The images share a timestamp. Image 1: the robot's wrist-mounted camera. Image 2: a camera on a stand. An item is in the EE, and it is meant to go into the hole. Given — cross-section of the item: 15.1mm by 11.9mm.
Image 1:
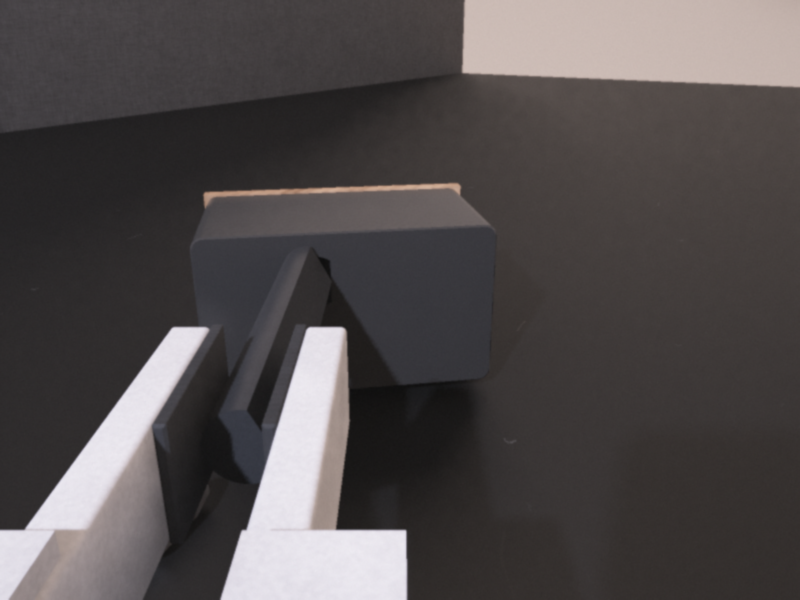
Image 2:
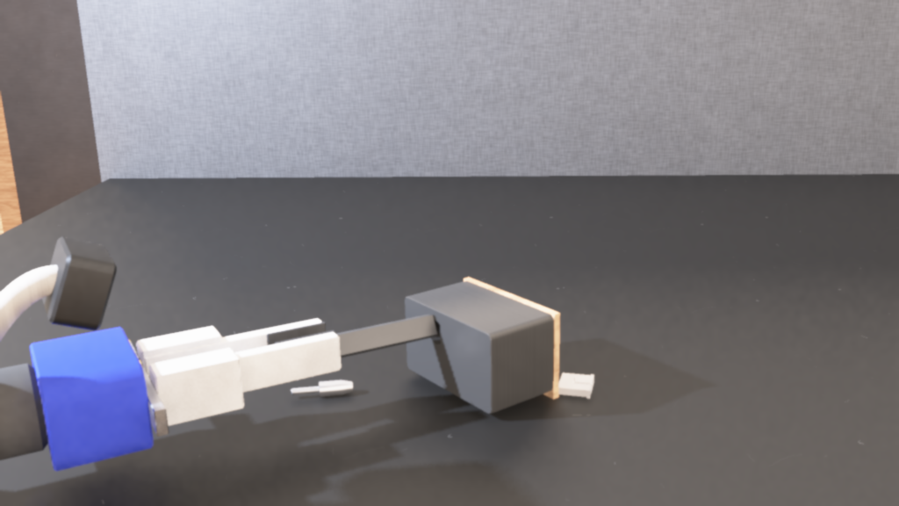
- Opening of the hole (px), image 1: (314, 282)
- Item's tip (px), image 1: (308, 270)
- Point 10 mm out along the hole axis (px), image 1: (316, 294)
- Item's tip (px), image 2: (432, 325)
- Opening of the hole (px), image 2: (435, 332)
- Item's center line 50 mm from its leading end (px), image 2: (359, 341)
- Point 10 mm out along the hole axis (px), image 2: (423, 335)
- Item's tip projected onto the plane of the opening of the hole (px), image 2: (434, 325)
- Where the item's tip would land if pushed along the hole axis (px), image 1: (308, 268)

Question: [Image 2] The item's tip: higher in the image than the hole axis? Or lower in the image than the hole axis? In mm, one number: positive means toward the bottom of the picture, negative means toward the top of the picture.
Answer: -5

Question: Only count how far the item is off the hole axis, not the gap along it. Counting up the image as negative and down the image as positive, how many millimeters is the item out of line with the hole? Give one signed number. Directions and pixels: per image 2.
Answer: -5 mm

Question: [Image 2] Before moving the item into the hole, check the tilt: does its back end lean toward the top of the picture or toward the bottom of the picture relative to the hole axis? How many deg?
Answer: Up, 3.8°

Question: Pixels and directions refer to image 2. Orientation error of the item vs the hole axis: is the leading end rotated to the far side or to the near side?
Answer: Near side

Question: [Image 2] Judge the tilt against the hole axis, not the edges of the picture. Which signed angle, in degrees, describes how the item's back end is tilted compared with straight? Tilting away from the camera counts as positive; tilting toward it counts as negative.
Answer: +8.3°

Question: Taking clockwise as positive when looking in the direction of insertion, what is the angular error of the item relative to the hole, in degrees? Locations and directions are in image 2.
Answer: -27.6°
